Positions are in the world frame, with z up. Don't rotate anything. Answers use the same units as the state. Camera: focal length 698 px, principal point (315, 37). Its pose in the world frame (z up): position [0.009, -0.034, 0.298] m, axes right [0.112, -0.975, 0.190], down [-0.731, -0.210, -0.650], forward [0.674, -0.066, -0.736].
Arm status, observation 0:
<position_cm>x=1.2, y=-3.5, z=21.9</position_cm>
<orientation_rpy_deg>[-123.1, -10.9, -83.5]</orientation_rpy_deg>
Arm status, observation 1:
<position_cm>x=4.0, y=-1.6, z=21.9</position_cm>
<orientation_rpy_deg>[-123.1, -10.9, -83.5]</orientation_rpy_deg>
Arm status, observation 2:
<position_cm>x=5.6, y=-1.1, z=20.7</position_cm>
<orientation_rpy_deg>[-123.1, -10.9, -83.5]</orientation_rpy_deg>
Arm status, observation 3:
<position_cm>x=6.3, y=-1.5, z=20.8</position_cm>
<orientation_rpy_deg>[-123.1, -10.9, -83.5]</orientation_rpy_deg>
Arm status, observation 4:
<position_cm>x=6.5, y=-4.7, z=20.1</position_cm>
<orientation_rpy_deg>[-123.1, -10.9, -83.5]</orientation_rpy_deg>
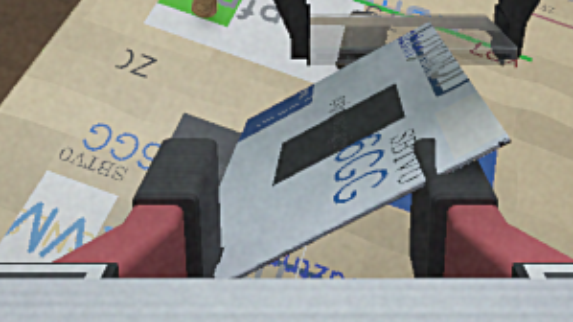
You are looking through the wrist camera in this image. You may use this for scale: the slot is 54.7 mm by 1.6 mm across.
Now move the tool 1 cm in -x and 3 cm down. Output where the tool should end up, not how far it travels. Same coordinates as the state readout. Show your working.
Now at x=6.5, y=-4.7, z=20.1
Move by x=-1.0, y=0.0, z=-3.0
x: 6.5 - 1.0 = 5.5
y: -4.7 + 0.0 = -4.7
z: 20.1 - 3.0 = 17.1
Answer: x=5.5, y=-4.7, z=17.1

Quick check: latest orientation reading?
[-123.1, -10.9, -83.5]

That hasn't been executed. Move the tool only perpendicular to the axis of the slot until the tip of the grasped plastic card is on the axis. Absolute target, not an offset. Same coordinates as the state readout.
x=6.7, y=-6.9, z=20.5
